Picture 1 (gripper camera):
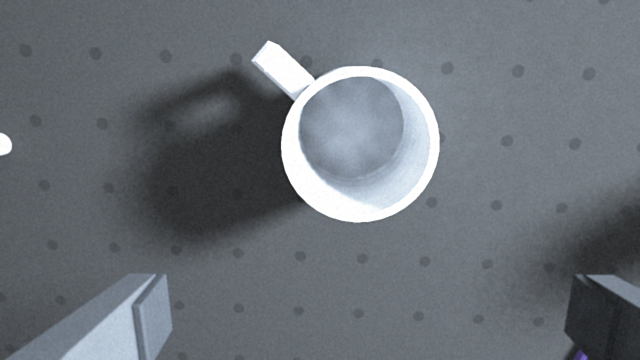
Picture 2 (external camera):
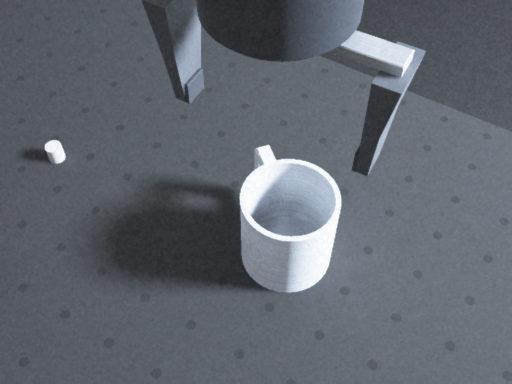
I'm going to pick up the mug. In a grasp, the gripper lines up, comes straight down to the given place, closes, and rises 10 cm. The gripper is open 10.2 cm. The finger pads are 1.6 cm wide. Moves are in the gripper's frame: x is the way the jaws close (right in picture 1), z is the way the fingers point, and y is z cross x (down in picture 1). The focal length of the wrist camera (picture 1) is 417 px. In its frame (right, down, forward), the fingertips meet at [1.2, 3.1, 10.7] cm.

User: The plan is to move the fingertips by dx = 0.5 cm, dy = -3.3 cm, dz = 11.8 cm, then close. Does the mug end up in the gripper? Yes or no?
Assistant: Yes

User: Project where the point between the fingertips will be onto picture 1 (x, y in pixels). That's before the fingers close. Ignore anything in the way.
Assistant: [356, 118]

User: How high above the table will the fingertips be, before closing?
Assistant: 5.0 cm
